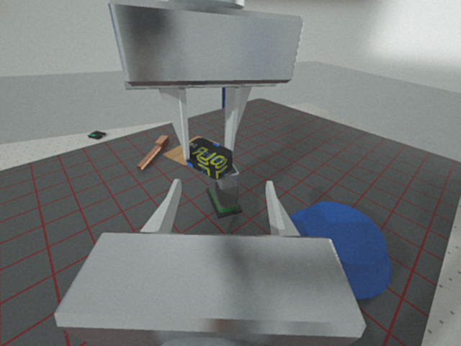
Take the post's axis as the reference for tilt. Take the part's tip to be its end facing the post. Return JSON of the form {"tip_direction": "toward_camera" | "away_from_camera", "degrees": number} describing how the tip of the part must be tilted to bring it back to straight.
{"tip_direction": "toward_camera", "degrees": 5.1}

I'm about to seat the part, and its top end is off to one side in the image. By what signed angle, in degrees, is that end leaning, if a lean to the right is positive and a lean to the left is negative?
-3.2°

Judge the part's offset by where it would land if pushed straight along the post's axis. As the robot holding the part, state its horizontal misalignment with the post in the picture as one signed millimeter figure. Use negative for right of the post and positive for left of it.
+13.6 mm

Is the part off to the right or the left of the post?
It's off to the left.

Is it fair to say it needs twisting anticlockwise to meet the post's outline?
No

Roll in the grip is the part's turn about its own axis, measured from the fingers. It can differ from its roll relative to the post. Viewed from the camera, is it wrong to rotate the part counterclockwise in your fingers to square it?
Yes

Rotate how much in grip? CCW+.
-31.5°
